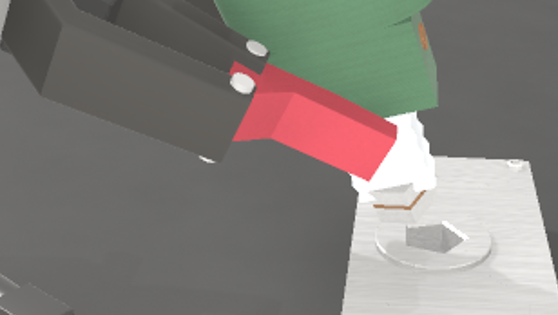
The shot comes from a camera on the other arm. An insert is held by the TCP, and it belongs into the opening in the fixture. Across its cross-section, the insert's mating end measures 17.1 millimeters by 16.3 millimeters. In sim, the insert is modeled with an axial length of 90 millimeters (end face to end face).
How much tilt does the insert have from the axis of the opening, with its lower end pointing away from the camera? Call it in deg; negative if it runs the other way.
18
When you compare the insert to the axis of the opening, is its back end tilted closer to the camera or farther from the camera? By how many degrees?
Closer, 18 deg
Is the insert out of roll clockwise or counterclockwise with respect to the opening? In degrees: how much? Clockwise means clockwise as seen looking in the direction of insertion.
Clockwise, 1 deg
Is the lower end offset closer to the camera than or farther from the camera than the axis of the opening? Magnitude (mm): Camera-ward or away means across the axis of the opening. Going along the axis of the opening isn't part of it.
Closer, 9 mm
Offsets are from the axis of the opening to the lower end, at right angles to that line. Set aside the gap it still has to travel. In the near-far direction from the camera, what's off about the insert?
It's too near the camera.
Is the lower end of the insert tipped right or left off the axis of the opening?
Right
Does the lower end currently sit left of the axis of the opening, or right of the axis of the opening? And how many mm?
Left, 8 mm
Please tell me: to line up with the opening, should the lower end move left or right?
Right
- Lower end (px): [406, 204]
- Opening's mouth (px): [433, 236]
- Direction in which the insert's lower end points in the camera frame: [0.25, 0.61, 0.75]
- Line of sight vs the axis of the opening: 60 deg
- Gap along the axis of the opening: 15 mm
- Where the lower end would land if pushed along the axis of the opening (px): [404, 250]
